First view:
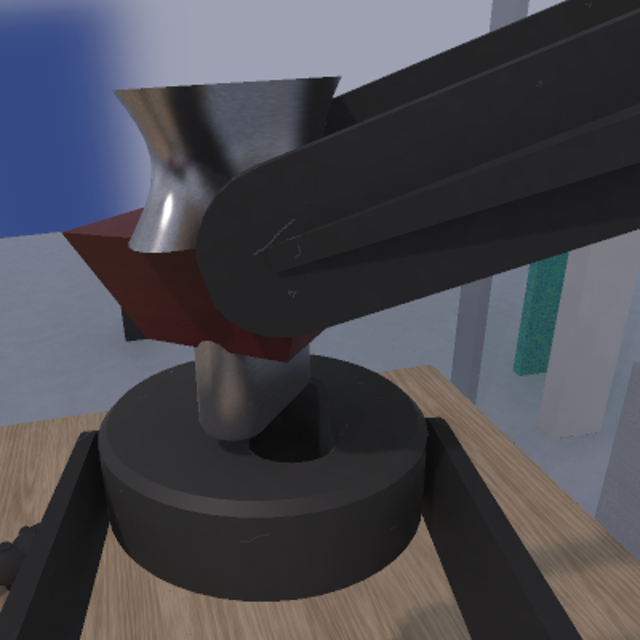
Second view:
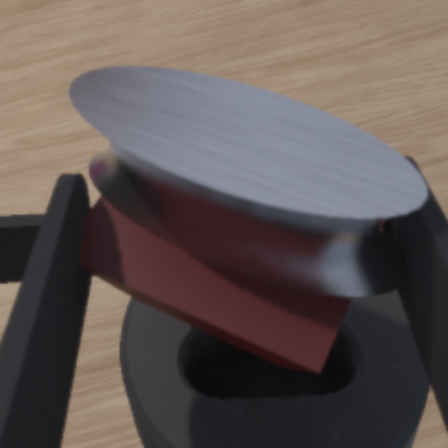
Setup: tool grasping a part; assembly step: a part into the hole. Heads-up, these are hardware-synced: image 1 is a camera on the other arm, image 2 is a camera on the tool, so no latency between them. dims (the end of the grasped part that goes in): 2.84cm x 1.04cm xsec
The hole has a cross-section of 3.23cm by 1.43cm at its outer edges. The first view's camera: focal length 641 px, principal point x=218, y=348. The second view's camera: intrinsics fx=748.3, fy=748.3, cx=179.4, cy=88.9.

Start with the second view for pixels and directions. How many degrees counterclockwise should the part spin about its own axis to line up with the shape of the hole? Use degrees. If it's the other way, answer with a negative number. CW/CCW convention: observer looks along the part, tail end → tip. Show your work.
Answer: Across its tip, its midline runs from x=178, y=292 to x=307, y=350
Matched to the hole, that would run from x=169, y=323 to x=312, y=317
So it's rolled about 29° clockwise
Answer: 29
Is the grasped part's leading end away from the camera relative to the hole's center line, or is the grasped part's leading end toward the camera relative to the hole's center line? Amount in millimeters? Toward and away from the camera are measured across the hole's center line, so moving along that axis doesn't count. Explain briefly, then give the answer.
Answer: The second view: tip at x=240, y=320, hole at x=269, y=356
The first view: tip at x=258, y=402, hole at x=286, y=411
Let g be the gap along the axis, d the offset away from the second view's camera, and s the offset to the right in the second view
s ≈ -5.2 mm
In the second view it looks 6.1 mm out along the axis: 0.46 g + 0.89 d + 0.03 s = 6.1
In the first view it looks 1.5 mm out along the axis: 0.88 g + 0.47 s = 1.5
Solving: g = 4.5 mm, d = 4.7 mm
Answer: away, 4.7 mm
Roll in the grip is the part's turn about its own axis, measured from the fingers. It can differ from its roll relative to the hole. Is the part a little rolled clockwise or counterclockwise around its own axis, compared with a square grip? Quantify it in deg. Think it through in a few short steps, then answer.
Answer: Across its tip, its midline runs from x=178, y=292 to x=307, y=350
Square in the fingers, that would run from x=169, y=323 to x=312, y=317
So it's rolled about 29° clockwise
Answer: clockwise, 29°
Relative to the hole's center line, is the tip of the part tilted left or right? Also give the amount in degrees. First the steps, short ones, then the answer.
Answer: Tip at x=240, y=320
50 mm back along its center line: x=231, y=136
If it were straight, that would be at x=233, y=136
The difference has a component of 1.1 px left
At about 7.1 px/mm, that's 1.1 / 7.1 = 0.2 mm
Its tail end leans asin(0.2 / 50) = 0° that way
Answer: 0°
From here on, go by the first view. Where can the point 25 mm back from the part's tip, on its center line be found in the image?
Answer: x=252, y=260
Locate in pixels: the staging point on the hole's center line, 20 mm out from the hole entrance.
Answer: x=284, y=305
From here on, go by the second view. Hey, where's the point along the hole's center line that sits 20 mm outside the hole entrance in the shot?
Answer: x=269, y=298
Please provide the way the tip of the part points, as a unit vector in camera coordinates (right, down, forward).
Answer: [0.08, 0.73, 0.68]
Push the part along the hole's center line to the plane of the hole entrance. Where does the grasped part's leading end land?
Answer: x=241, y=332
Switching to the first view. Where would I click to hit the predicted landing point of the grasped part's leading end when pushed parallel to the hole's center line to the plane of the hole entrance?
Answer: x=259, y=425
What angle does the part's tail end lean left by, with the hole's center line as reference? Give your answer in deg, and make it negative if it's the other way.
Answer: 0
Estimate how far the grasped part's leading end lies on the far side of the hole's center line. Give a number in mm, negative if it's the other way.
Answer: -5.1
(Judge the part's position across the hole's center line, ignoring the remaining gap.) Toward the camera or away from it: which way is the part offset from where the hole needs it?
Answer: Toward
